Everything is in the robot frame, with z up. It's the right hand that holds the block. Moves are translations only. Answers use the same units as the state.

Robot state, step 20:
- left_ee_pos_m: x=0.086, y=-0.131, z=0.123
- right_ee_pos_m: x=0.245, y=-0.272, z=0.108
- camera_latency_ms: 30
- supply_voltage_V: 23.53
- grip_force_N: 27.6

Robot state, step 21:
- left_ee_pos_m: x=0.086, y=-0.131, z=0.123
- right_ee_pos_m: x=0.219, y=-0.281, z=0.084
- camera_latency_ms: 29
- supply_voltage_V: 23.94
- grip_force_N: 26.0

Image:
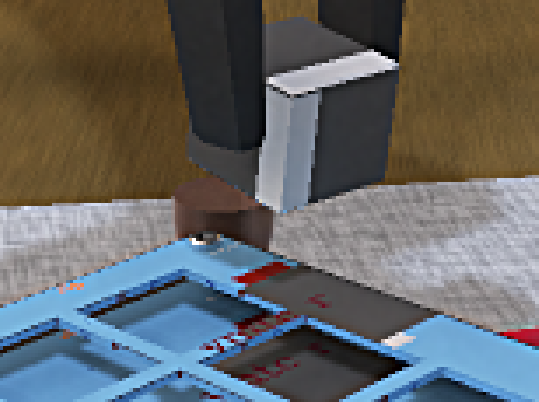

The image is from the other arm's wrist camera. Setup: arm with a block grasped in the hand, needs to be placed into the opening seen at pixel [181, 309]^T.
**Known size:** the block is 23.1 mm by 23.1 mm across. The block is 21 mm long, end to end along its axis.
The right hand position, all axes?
x=0.219, y=-0.281, z=0.084
